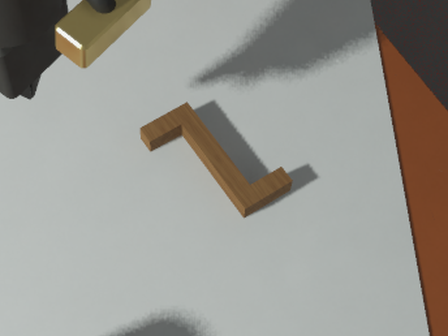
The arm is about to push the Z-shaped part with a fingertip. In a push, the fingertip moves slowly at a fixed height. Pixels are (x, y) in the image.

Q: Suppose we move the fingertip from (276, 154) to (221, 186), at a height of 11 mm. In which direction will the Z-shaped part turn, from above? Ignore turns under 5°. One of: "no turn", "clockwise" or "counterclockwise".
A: clockwise
